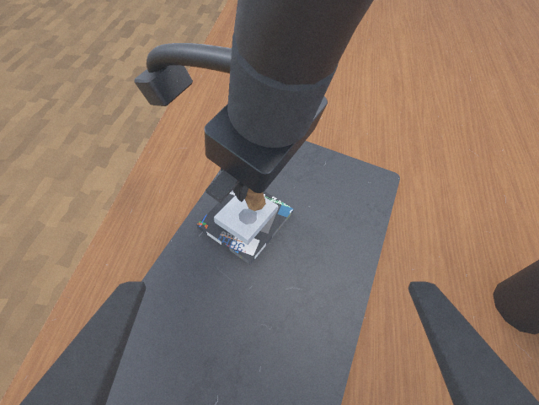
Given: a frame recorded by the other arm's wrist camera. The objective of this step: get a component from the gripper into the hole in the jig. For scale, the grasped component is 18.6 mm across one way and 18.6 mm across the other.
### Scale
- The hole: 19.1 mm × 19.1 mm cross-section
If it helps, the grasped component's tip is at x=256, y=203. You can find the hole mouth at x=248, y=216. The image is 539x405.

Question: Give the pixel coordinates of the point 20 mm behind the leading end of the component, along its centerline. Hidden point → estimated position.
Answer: x=252, y=191
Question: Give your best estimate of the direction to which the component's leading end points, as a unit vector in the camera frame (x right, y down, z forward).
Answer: [0.20, 0.58, 0.79]
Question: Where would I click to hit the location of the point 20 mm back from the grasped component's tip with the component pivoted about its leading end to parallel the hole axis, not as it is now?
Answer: x=257, y=191
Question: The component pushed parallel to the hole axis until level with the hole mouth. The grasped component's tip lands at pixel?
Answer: x=256, y=209
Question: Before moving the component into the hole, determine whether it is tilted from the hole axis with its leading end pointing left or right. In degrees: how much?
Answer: Right, 15.2 deg
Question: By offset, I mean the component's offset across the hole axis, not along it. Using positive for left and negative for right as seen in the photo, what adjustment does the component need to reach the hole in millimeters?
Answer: +8.3 mm
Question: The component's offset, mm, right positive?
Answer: 8.3 mm
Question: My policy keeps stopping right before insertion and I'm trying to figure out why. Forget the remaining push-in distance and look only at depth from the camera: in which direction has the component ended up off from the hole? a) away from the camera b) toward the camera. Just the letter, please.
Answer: a
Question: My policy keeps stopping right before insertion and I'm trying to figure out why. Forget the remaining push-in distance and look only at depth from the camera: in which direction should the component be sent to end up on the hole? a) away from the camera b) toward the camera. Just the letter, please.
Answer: b
